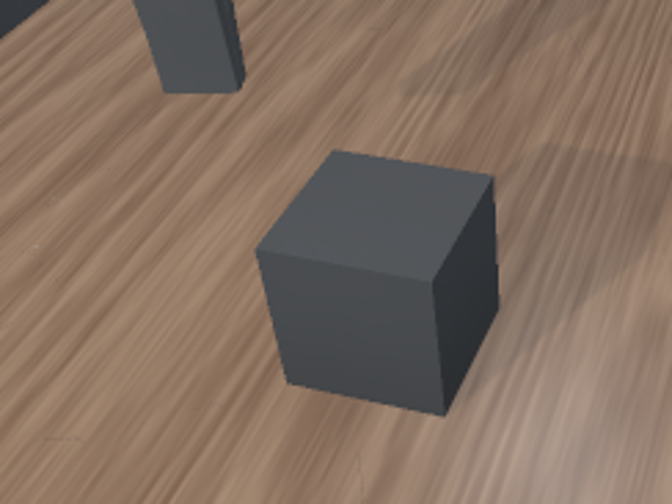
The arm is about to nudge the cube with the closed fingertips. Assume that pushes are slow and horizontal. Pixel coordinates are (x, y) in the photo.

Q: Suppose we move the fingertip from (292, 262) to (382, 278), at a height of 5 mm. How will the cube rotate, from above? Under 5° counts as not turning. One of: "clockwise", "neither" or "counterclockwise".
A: clockwise

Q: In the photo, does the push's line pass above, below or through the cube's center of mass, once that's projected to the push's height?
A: Above it

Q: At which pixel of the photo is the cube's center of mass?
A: (388, 281)

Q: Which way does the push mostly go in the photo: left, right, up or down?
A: right
